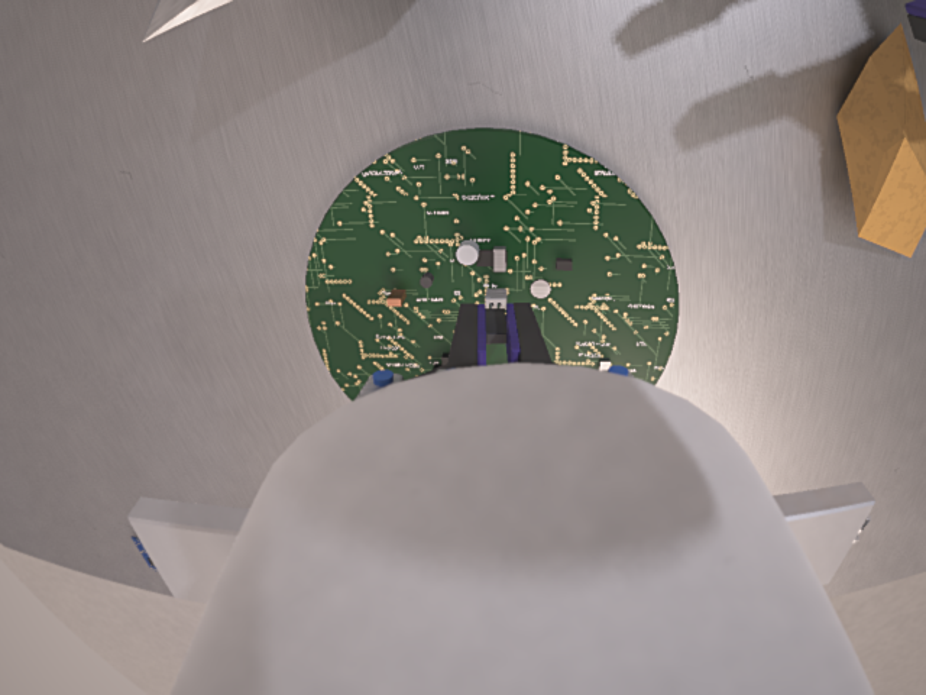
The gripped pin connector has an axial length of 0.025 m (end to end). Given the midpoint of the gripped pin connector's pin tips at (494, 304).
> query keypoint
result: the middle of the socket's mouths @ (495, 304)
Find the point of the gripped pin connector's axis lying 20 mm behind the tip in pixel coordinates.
(496, 331)

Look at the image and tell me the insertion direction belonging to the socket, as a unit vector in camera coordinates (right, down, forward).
[0.13, -0.52, 0.84]

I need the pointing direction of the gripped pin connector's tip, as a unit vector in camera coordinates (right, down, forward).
[0.03, -0.46, 0.89]

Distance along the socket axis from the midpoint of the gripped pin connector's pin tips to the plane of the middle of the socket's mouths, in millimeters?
5.3 mm

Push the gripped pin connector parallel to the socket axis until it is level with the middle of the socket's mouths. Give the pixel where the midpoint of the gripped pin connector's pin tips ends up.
(495, 297)

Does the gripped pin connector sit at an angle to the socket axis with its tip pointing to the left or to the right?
Left

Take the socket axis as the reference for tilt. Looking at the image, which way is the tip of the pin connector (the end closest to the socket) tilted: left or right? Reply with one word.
left

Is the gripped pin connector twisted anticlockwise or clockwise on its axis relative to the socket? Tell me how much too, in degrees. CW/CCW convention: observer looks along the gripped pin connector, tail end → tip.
Unclear from this view: probably between 16 degrees clockwise and 20 degrees anticlockwise. I'd look again from closer, or from another side.

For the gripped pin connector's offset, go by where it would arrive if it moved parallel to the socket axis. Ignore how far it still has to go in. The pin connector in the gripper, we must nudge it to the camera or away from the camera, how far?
Away from the camera, 2.5 mm.

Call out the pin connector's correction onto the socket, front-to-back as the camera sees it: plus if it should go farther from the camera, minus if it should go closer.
+2.5 mm

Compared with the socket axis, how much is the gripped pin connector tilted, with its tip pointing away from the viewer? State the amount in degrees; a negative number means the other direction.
5

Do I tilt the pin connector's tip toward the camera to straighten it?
Yes.

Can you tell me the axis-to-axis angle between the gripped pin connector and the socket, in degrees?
8 degrees
